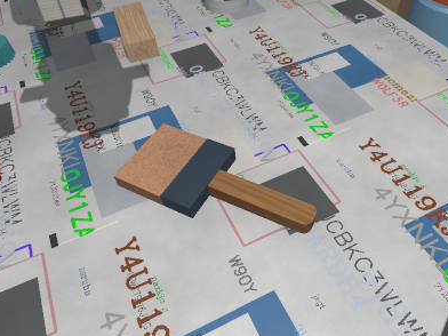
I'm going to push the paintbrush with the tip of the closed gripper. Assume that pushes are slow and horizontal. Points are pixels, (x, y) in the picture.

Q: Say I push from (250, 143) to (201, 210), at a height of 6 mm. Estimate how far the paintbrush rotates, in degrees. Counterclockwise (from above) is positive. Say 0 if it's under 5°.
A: -45
